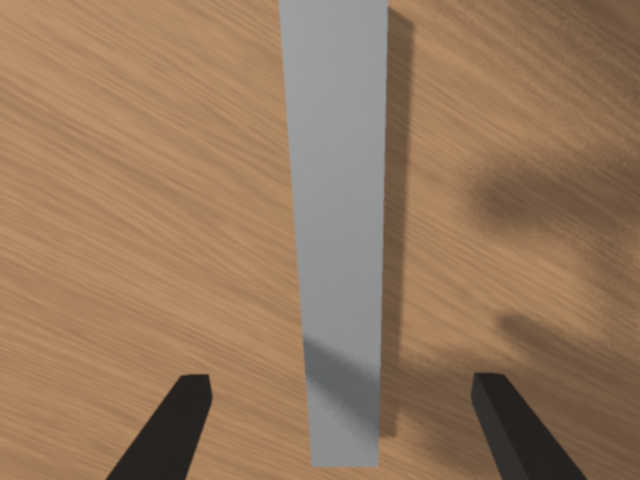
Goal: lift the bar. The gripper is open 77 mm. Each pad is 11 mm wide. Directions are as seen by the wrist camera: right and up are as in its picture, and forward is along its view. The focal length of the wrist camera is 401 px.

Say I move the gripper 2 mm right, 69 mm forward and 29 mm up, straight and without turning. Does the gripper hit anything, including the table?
Yes
